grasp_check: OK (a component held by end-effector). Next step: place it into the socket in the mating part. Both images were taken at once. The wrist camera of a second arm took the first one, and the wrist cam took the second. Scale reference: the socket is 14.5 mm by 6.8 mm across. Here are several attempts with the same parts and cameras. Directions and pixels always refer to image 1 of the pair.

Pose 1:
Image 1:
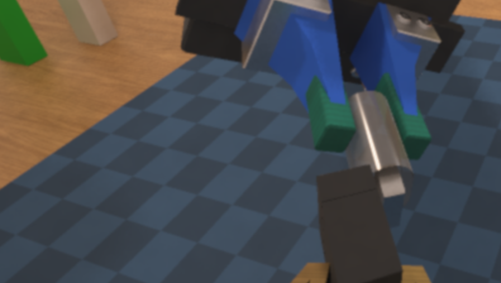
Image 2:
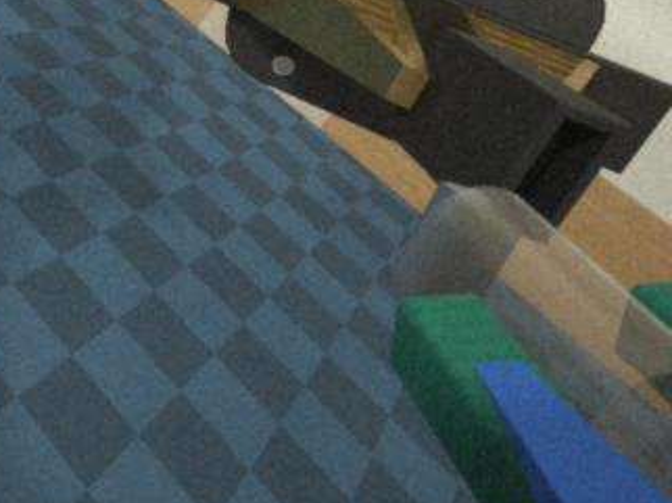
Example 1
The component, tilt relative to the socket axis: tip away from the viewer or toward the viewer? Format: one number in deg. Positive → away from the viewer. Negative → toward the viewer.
0.5

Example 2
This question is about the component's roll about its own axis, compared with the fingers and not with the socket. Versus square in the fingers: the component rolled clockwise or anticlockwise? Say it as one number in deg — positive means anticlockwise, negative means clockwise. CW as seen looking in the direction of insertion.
-20.3

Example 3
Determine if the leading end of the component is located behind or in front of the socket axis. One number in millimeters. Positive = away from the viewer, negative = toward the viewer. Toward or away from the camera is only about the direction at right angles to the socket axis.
12

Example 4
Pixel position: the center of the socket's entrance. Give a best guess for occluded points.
(343, 198)

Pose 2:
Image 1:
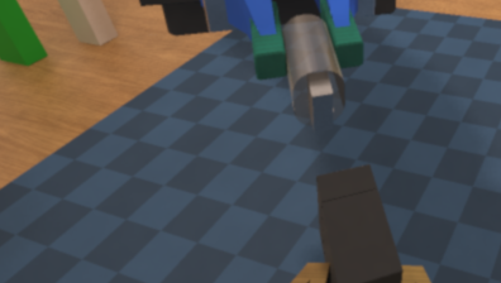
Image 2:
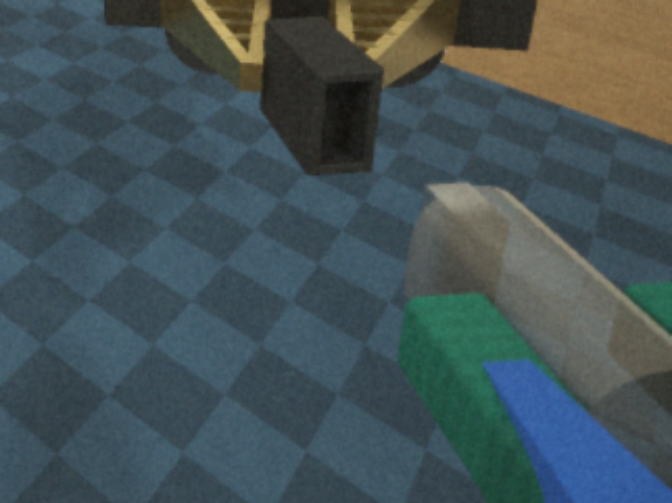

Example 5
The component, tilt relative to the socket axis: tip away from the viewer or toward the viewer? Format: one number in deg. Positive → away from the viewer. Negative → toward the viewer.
0.0

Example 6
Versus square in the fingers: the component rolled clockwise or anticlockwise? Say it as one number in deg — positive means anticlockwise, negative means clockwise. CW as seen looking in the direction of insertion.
0.0

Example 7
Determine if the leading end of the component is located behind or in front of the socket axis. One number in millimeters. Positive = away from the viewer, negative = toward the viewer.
0

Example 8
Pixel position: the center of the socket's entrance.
(343, 198)

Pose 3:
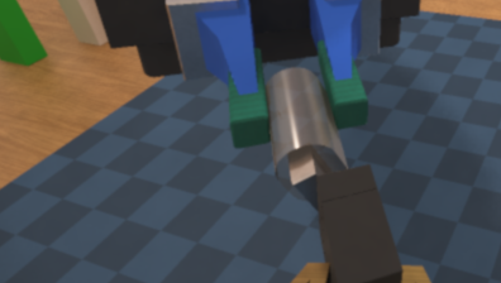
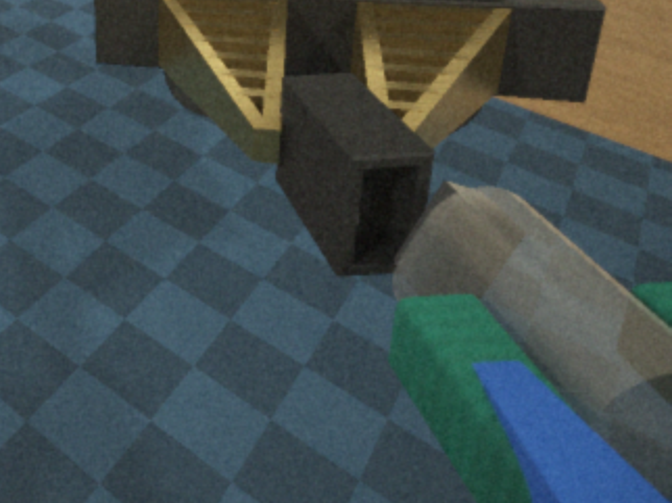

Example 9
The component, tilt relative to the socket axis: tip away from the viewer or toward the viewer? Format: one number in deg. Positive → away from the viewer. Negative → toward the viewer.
0.0

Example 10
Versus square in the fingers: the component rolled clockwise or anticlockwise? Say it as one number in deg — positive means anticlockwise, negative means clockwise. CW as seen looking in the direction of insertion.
-22.9

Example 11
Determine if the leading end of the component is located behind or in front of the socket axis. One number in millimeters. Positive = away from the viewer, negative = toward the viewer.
-1

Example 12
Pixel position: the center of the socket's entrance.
(343, 198)

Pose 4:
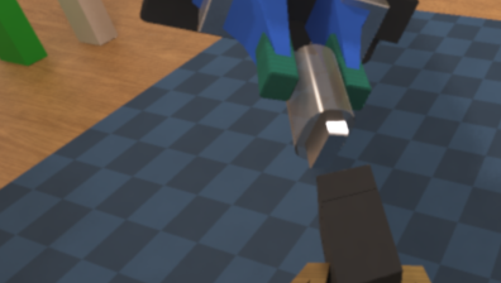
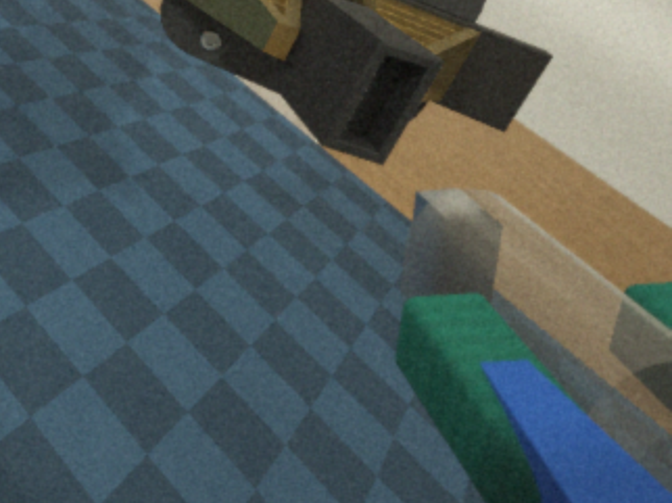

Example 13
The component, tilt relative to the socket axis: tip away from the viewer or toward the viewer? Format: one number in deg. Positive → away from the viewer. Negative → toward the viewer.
3.0

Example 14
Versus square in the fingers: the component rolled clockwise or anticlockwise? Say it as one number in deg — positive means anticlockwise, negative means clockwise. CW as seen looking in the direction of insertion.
0.0

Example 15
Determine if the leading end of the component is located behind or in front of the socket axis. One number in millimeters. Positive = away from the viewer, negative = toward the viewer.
8

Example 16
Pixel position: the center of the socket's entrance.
(343, 198)

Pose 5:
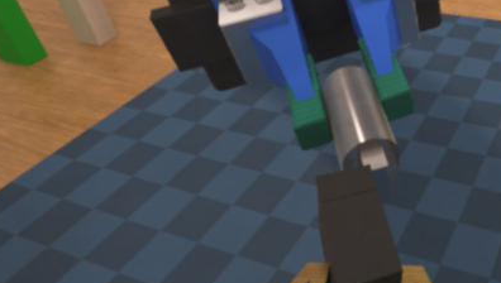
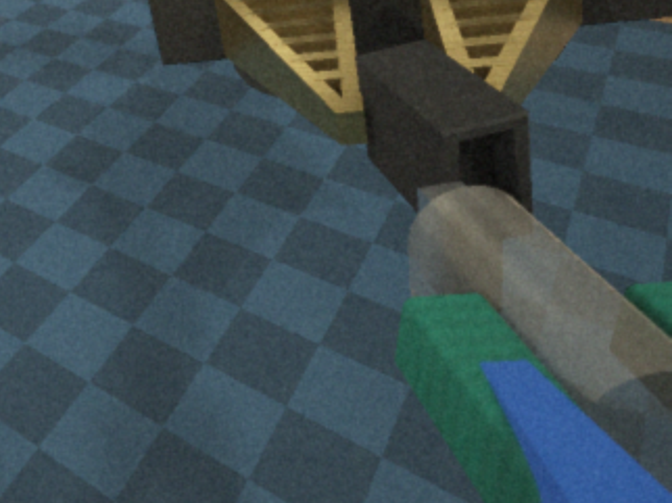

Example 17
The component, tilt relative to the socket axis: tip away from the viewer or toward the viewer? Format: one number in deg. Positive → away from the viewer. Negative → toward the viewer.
0.0

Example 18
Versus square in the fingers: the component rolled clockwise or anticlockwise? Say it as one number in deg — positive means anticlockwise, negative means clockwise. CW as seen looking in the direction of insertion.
8.3

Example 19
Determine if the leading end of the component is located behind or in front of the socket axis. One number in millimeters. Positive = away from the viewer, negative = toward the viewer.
4

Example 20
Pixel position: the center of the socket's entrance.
(343, 198)

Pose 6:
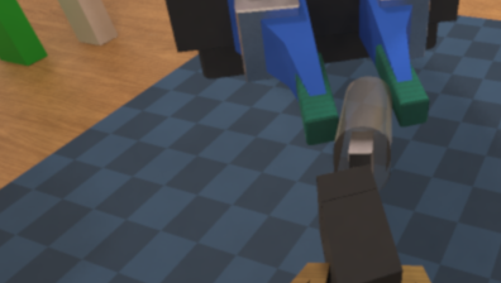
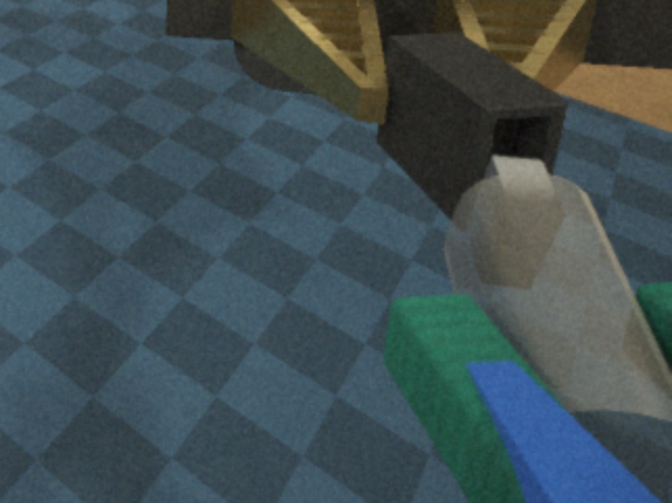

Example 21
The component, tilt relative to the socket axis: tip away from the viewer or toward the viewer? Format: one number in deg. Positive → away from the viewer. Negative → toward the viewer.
-17.1

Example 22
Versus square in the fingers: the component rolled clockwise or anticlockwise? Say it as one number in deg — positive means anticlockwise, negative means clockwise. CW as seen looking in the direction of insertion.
2.1

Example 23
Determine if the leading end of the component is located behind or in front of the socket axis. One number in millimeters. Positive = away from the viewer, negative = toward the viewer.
1

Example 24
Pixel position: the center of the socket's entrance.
(343, 198)
